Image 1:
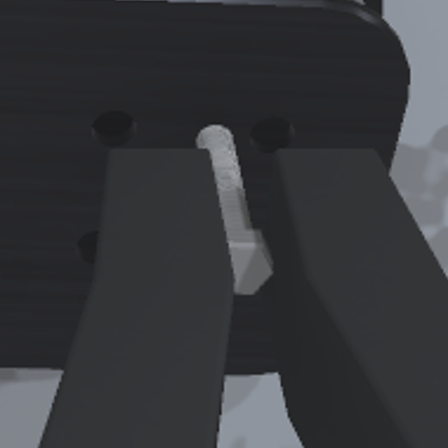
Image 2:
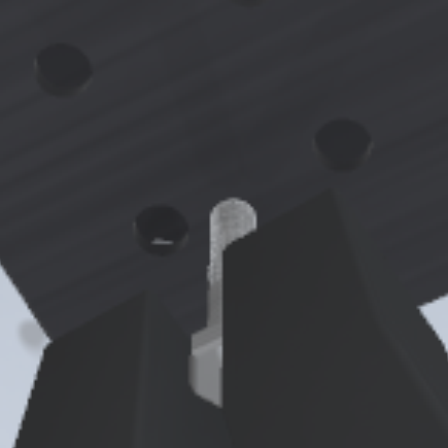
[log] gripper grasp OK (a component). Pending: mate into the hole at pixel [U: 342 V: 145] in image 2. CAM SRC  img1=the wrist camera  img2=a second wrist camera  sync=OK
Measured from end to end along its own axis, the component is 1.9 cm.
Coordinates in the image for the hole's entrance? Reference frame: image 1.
[113, 128]
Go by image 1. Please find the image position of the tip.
[214, 139]
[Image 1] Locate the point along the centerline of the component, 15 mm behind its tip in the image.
[235, 242]
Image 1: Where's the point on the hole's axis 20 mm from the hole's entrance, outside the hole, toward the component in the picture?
[136, 279]
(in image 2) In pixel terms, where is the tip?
[233, 218]
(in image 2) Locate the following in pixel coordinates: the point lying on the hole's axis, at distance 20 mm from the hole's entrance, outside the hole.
[338, 293]
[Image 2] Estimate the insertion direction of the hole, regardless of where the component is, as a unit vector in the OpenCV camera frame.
[0.05, -0.45, 0.89]
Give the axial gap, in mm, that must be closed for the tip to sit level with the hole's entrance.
1.9 mm
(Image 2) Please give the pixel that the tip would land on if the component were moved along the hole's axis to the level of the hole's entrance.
[235, 205]
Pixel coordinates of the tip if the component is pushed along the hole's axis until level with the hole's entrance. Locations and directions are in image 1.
[211, 126]
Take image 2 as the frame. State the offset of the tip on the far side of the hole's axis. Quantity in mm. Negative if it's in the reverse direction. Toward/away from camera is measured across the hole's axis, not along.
4.9
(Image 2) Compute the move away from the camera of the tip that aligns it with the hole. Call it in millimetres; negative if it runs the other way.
-4.9
